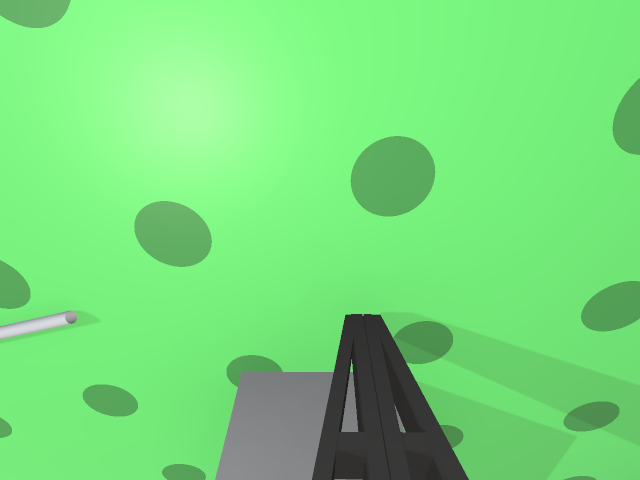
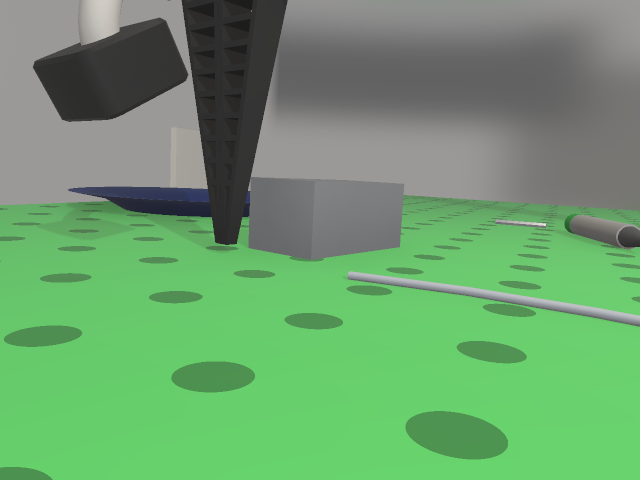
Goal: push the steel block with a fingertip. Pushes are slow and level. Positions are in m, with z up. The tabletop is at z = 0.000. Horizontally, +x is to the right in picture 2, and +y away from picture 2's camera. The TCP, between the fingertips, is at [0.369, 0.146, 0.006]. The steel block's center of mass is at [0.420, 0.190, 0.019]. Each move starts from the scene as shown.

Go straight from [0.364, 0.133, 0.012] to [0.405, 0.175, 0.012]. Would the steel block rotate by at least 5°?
No

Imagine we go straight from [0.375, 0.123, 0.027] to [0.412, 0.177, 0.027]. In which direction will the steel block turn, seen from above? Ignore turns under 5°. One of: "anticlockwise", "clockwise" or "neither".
neither

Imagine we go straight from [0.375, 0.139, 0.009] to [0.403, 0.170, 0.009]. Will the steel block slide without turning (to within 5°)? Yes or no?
Yes

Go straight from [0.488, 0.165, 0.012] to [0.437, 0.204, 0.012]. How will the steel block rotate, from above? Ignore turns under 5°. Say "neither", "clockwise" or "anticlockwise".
anticlockwise

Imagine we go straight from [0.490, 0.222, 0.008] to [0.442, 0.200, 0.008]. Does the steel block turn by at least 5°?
No.

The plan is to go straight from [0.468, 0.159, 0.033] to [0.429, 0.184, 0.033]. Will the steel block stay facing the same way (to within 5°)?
Yes.

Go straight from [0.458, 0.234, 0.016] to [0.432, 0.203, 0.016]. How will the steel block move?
It slides along with almost no turn.

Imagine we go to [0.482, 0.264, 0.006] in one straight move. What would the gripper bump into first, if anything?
The steel block

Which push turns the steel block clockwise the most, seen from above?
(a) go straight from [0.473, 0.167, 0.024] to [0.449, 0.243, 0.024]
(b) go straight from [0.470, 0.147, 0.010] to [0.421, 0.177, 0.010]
(b)
